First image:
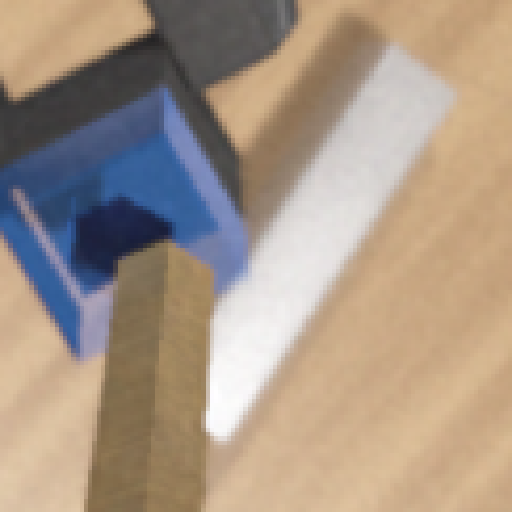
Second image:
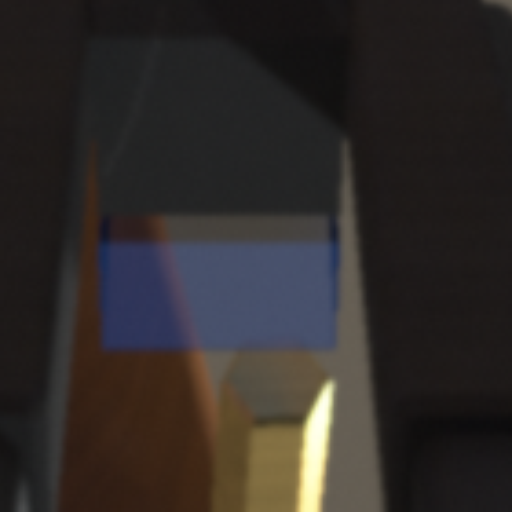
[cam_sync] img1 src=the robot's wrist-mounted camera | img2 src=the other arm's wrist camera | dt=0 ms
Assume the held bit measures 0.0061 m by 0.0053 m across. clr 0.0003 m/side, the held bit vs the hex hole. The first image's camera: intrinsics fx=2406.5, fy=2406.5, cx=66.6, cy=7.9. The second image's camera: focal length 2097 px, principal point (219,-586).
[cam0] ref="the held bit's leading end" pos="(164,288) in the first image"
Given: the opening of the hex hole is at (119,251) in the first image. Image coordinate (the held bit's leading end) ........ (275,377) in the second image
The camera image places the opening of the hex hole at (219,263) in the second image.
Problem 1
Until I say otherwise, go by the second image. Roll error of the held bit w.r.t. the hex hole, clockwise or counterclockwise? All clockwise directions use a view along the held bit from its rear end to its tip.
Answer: clockwise
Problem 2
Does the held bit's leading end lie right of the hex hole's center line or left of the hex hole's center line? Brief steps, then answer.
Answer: Tip at (275,377), hex hole at (219,263)
Gap along the axis ≈ 9.1 mm
Pushed straight in, it lands at (278,266)
Its miss has a component of 58.7 px right
Scale that way ≈ 19.06 px/mm
Offset = 58.7 / 19.06 = 3.1 mm
Answer: right
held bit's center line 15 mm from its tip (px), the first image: (152,415)
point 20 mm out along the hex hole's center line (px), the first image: (111,402)
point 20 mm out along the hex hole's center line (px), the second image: (219,496)
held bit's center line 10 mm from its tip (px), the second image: (266,489)
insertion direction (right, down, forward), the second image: [0.00, -0.87, -0.50]
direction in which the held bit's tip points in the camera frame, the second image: [0.04, -0.87, -0.50]
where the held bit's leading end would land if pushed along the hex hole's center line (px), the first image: (164,226)
